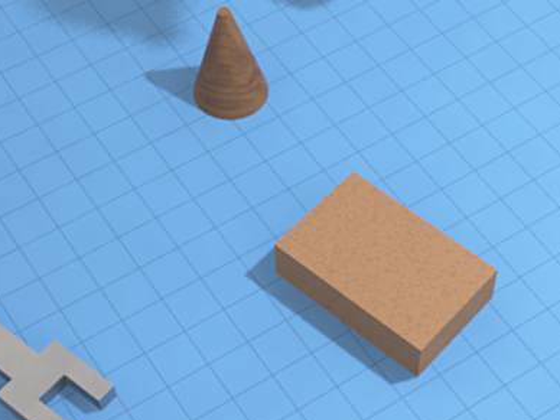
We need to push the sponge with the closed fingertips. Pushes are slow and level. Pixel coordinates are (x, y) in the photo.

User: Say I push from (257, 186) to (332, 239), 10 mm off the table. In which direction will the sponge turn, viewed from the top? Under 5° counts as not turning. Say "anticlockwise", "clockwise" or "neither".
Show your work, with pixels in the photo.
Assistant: In the photo, it goes mostly right.
The center of mass is at (384, 271).
The push's line passes through the center of mass.
Pushing right, through the center of mass, slides it with almost no turn.
Answer: neither
